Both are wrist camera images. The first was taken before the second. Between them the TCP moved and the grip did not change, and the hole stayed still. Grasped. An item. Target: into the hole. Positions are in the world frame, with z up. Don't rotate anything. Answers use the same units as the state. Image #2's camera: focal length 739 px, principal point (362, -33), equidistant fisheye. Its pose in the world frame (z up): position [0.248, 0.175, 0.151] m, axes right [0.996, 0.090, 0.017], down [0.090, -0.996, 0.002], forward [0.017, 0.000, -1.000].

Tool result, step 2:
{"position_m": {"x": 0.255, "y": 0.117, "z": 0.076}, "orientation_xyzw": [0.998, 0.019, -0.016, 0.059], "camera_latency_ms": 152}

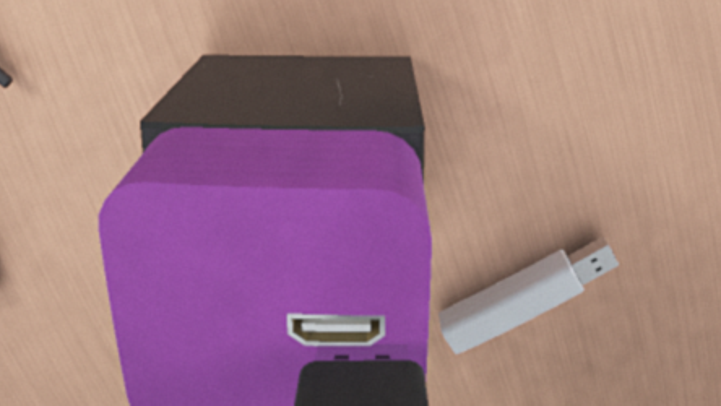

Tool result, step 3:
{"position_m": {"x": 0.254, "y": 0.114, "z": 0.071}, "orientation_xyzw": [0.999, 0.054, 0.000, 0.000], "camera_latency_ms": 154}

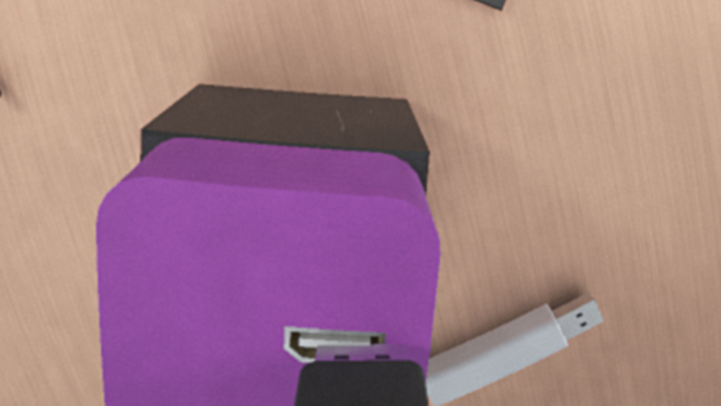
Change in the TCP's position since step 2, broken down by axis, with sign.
{"x": -0.001, "y": -0.003, "z": -0.005}

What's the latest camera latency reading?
154 ms

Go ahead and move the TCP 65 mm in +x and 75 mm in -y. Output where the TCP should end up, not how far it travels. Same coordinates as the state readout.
{"x": 0.319, "y": 0.039, "z": 0.071}
